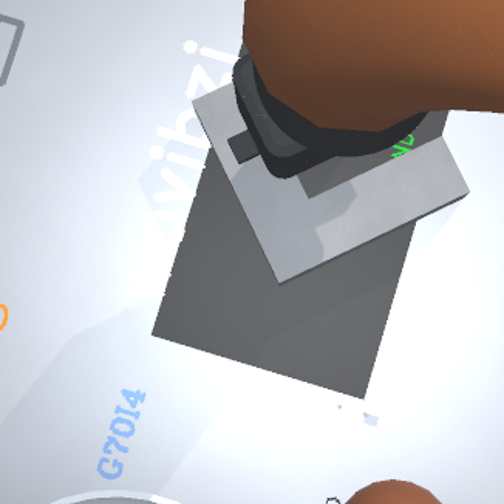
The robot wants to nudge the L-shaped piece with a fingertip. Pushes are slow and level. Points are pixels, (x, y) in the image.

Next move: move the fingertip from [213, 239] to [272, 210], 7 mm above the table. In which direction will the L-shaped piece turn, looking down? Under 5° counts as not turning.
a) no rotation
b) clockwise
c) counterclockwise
a
